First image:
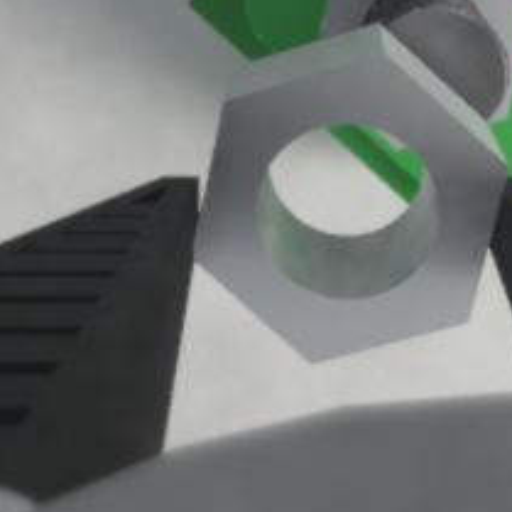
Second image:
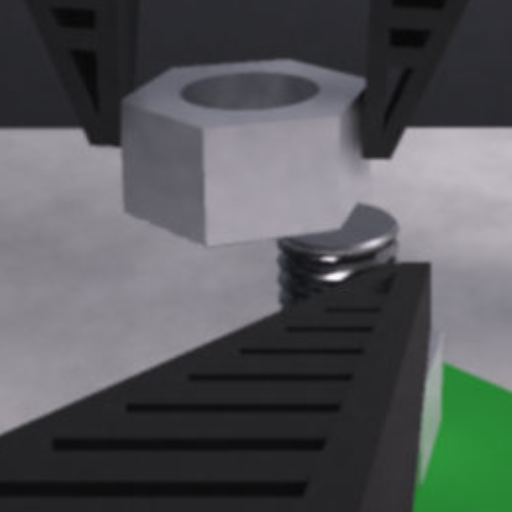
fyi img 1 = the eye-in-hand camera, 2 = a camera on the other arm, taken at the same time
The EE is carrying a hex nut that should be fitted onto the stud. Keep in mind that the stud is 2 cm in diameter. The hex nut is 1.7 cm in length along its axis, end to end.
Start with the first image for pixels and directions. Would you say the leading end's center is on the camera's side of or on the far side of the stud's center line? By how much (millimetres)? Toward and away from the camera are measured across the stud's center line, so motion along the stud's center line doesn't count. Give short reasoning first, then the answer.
The first image: leading end at [346, 160], stud at [437, 77]
The second image: leading end at [252, 198], stud at [338, 223]
Let g be the gap along the axis, d the offset away from the first image's camera, and s the offset to the right in the first image
s ≈ -14.0 mm
In the first image it looks 5.5 mm out along the axis: 0.27 g + 0.94 d + 0.2 s = 5.5
In the second image it looks 4.1 mm out along the axis: 0.92 g - 0.39 d + 0.06 s = 4.1
Solving: g = 8.1 mm, d = 6.5 mm
Final answer: Far side, 6.5 mm
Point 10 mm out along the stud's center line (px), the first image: [446, 97]
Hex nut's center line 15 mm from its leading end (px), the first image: [347, 205]
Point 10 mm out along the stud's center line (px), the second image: [338, 164]
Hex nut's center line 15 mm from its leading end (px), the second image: [250, 103]
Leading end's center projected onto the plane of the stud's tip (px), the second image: [253, 247]
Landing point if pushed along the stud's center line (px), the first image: [345, 140]

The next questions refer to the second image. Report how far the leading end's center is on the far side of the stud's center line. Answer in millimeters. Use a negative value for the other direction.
-8.0
